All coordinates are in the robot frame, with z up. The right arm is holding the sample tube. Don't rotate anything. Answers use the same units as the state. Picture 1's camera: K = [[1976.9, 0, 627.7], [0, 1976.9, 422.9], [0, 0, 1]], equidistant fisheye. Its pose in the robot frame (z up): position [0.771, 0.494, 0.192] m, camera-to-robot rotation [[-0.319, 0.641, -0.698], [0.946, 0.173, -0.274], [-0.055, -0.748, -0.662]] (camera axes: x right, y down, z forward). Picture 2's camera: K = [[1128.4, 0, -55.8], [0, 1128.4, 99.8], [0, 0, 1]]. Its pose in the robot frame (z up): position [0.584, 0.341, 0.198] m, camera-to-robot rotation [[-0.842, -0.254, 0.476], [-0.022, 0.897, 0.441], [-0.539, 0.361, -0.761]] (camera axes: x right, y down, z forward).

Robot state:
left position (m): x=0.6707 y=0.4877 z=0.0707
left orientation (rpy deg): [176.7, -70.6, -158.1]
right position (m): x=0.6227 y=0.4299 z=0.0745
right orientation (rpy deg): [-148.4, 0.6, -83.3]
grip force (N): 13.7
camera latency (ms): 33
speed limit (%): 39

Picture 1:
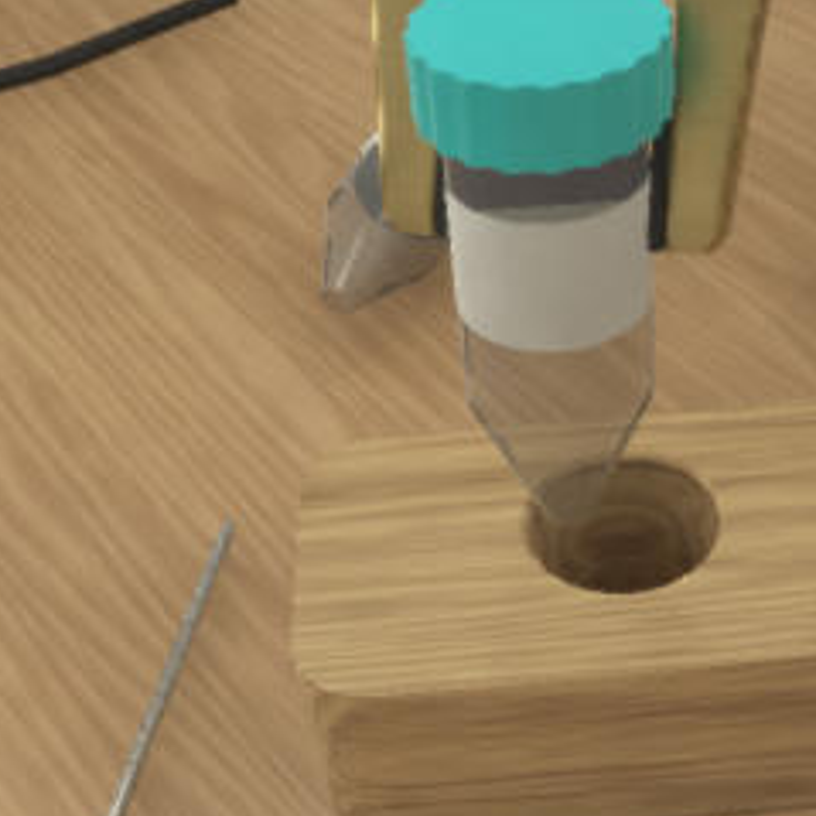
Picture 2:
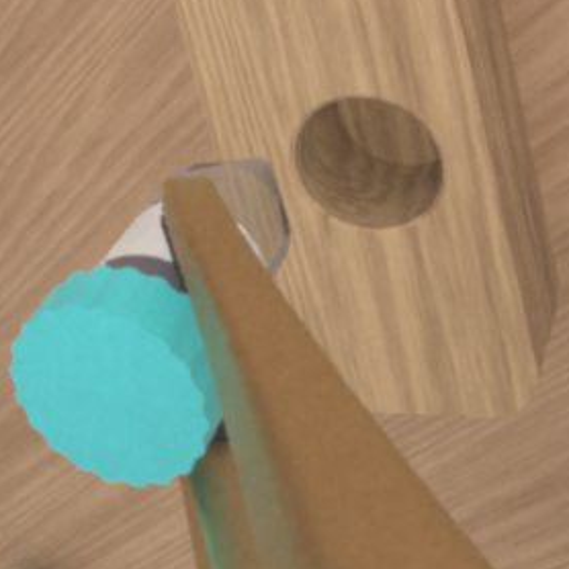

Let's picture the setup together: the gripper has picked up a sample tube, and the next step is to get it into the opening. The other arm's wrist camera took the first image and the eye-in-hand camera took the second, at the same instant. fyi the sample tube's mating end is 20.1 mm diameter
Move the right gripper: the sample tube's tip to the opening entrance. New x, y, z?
x=0.6092 y=0.4310 z=0.0607

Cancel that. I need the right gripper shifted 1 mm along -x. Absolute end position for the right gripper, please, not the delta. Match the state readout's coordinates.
x=0.6217 y=0.4299 z=0.0745
